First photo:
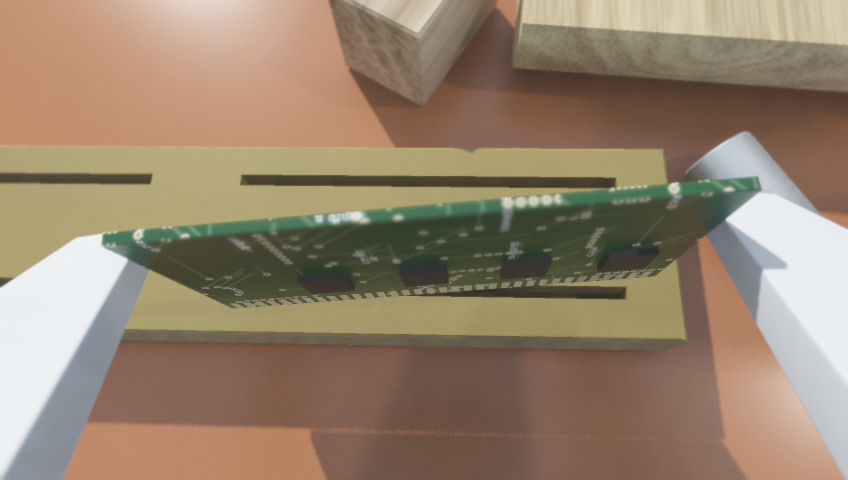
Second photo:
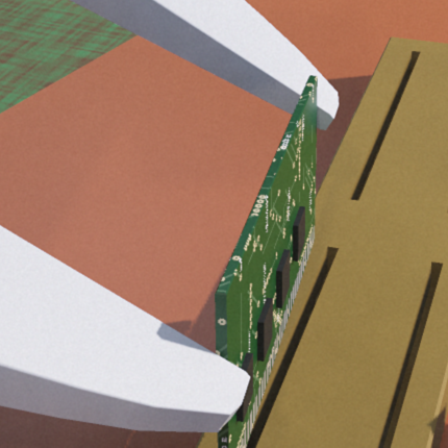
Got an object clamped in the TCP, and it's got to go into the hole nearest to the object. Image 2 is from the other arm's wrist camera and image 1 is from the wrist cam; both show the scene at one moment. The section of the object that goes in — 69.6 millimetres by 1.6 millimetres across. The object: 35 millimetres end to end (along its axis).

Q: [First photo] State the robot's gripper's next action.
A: Tilt the object's top 3.1° to the right, pivoting on its leading end. Twist it 4.7° clockwise, as seen from its top. Move the object 0.0026 m to the left and 0.0010 m toward the top of the picture. Then guide it straight in.
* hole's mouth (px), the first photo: x=423, y=289
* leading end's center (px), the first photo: x=438, y=288
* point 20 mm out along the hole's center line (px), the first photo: x=419, y=257
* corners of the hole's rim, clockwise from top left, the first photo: x=230, y=280, x=622, y=286, x=623, y=299, x=229, y=293
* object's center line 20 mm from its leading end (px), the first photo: x=429, y=253
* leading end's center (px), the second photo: x=273, y=349
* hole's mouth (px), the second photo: x=283, y=364
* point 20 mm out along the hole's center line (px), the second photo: x=282, y=269
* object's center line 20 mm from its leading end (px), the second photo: x=274, y=248
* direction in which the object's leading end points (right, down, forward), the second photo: [-0.04, 0.91, 0.40]
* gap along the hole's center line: 0.0052 m
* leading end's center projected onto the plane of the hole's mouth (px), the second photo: x=274, y=373
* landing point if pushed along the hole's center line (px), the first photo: x=438, y=295
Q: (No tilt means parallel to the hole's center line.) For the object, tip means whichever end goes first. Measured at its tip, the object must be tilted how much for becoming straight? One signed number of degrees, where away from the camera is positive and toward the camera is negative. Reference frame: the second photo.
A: +3.0°
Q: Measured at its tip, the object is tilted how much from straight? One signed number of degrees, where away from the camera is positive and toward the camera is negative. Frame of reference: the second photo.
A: -3.0°
